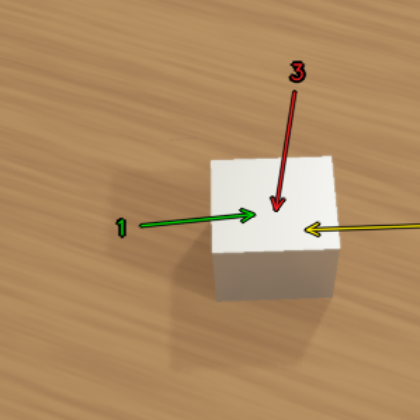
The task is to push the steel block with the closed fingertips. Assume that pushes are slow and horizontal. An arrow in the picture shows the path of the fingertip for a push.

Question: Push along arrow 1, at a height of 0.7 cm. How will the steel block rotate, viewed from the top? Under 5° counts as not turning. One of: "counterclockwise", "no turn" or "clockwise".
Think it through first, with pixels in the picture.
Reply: The push goes from (141, 225) to (253, 214).
In the picture, it goes mostly right.
The center of mass is at (273, 230). Projected to the push's height, it's at (272, 241).
The push's line passes above the center of mass.
Pushing right, above the center of mass, turns it clockwise.
Answer: clockwise
